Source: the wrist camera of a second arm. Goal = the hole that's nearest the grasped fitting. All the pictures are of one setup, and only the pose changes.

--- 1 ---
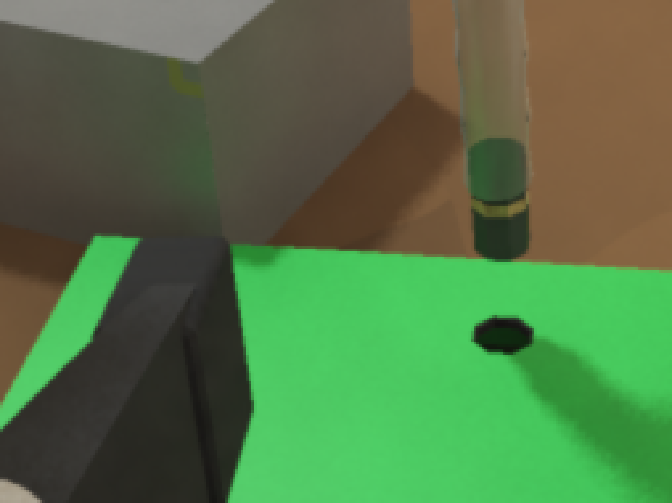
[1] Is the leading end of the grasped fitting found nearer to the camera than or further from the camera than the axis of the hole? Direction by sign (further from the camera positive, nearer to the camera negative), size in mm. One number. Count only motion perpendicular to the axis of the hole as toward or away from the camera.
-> 1.7
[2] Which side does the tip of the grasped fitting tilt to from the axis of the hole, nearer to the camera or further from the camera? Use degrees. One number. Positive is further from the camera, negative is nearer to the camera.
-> -0.4
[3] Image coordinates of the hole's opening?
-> [503, 334]
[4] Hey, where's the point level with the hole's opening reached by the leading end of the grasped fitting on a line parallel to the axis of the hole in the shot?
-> [502, 325]
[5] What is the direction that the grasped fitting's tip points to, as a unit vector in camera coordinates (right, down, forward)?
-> [0.03, 0.78, 0.63]

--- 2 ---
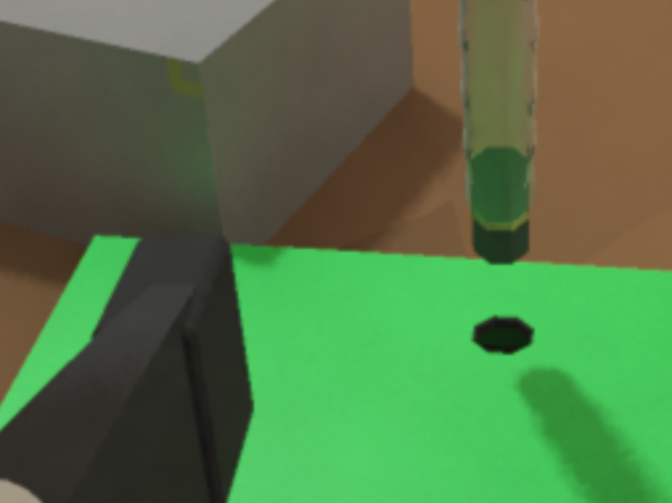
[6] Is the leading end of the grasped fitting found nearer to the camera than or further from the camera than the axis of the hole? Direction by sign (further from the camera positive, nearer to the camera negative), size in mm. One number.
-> -1.9
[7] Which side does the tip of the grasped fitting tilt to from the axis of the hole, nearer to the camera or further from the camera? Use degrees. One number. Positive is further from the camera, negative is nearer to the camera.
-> 16.7
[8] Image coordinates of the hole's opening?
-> [503, 334]
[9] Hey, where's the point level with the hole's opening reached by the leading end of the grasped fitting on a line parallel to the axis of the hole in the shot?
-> [501, 344]
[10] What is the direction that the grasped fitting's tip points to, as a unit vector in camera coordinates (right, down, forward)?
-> [-0.01, 0.56, 0.83]

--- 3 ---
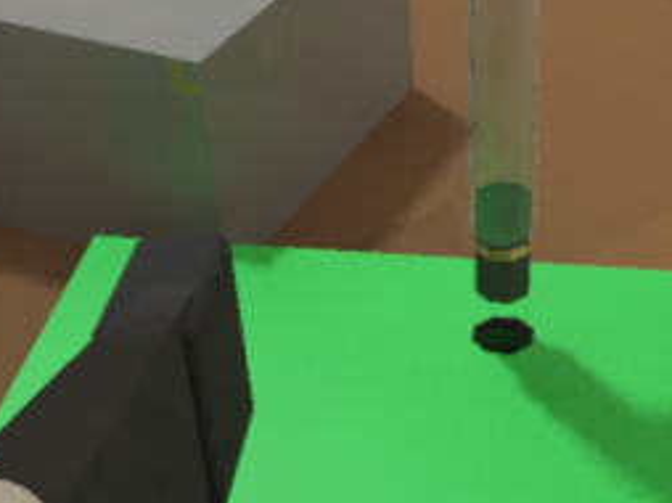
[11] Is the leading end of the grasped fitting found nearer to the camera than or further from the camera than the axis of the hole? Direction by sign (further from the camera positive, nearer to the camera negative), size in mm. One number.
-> 0.0
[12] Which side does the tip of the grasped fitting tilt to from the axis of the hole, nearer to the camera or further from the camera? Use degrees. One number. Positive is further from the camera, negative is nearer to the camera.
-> 0.0
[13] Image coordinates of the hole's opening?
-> [503, 334]
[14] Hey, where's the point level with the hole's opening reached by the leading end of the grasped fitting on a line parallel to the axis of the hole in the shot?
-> [503, 334]
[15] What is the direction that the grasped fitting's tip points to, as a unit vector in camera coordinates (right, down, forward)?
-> [-0.01, 0.78, 0.63]

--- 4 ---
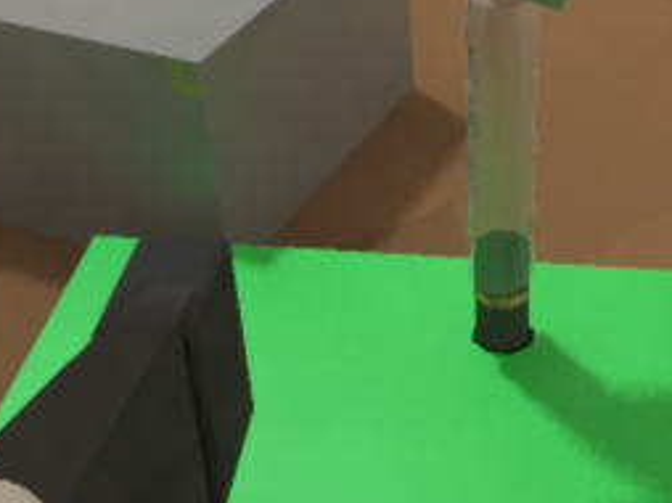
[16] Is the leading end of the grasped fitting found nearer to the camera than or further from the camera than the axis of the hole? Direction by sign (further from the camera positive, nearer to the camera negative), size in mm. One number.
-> 0.0
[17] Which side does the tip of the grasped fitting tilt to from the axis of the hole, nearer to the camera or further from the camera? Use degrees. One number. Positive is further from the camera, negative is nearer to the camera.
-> -0.2
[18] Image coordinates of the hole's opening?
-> [503, 334]
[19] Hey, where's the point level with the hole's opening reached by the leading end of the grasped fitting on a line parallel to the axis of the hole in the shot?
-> [502, 334]
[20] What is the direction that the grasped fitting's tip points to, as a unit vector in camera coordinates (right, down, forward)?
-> [-0.01, 0.78, 0.63]

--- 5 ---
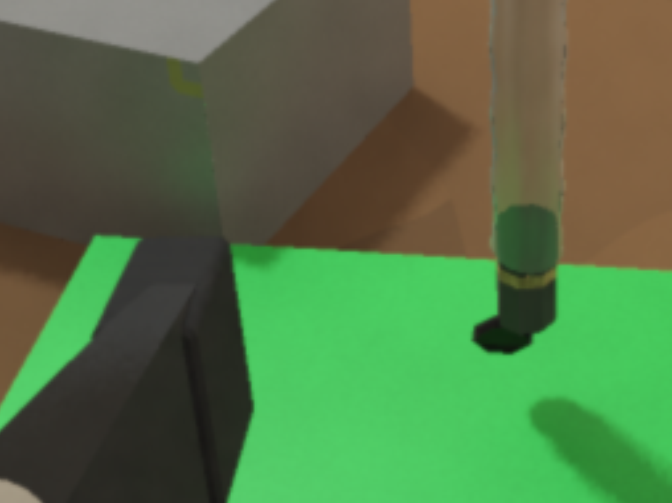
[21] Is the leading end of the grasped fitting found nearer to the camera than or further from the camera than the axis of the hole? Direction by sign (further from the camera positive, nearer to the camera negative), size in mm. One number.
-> -9.4
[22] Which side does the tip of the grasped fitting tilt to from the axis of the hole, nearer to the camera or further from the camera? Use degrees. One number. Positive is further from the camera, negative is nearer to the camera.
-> -0.9
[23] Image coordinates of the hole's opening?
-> [503, 334]
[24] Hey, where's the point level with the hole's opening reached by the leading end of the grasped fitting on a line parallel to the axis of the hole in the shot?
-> [525, 387]
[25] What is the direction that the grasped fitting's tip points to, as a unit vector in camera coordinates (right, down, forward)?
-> [-0.01, 0.78, 0.62]
